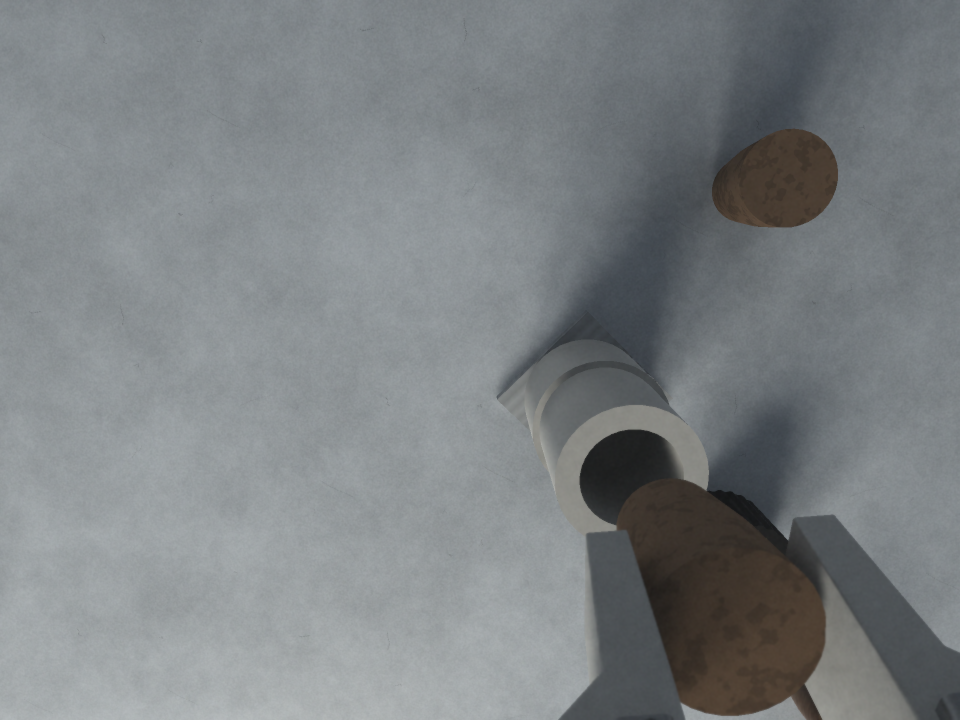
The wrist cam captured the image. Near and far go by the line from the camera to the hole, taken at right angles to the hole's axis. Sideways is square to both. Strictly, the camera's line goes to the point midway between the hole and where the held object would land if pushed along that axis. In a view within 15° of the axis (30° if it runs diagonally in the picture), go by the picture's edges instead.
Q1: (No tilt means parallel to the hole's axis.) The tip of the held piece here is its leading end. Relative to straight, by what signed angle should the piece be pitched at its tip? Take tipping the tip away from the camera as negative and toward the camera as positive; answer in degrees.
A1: +4°
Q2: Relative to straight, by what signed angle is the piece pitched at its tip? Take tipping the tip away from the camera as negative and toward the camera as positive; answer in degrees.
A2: -4°
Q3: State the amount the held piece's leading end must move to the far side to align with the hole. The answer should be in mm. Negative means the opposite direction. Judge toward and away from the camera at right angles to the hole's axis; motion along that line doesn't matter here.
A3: 3
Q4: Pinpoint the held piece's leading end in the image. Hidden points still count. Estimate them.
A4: (669, 528)
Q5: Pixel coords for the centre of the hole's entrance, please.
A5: (631, 478)
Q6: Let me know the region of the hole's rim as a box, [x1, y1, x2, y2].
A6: [579, 429, 683, 526]
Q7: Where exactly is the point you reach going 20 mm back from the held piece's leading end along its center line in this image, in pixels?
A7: (700, 579)
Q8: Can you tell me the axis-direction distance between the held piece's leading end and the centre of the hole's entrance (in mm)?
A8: 32
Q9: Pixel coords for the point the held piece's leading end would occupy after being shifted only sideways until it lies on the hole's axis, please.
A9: (670, 545)
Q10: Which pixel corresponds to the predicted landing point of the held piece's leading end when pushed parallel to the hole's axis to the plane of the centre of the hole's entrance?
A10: (630, 465)
